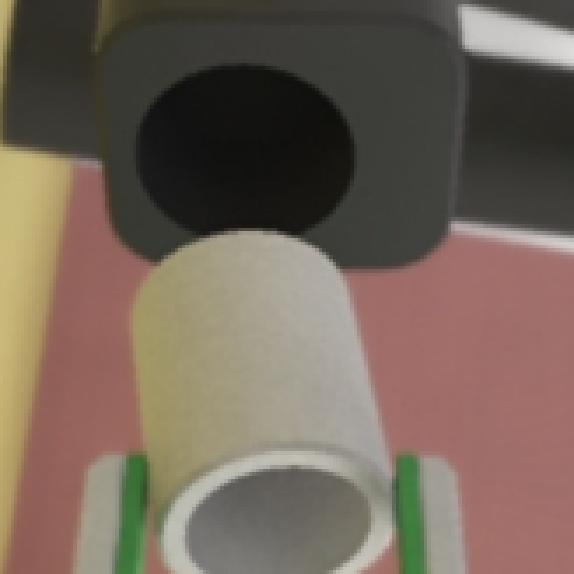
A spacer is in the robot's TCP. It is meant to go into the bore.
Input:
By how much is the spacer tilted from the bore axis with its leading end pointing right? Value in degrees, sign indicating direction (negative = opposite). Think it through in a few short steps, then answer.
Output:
Leading end at [241, 317]
20 mm back along its center line: [269, 478]
If it were straight, that would be at [236, 480]
The difference has a component of 33.0 px right
At about 11.98 px/mm, that's 33.0 / 11.98 = 2.8 mm
Its tail end leans asin(2.8 / 20) = 8° that way, so its leading end points left
Answer: -8

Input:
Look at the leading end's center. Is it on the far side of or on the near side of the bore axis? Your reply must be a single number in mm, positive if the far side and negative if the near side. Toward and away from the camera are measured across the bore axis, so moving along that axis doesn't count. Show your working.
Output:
Leading end at [241, 317], bore at [245, 159]
Gap along the axis ≈ 23.0 mm
Pushed straight in, it lands at [245, 162]
Its miss has a component of 3.7 px to the far side
Scale that way ≈ 8.16 px/mm
Offset = 3.7 / 8.16 = 0.5 mm
Answer: 0.5

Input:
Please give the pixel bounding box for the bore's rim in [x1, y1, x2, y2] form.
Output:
[134, 64, 355, 244]

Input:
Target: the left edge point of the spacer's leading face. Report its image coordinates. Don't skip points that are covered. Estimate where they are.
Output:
[131, 323]

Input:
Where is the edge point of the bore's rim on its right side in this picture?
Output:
[355, 164]

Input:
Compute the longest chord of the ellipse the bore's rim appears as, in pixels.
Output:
221 px

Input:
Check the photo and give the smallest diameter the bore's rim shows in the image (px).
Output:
180 px

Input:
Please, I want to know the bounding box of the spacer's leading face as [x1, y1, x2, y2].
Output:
[131, 231, 348, 396]

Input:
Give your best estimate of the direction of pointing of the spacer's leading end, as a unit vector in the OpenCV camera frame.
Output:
[-0.16, -0.75, 0.64]

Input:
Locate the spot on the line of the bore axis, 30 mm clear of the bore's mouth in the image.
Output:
[239, 367]

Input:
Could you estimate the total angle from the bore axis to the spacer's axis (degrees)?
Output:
8°
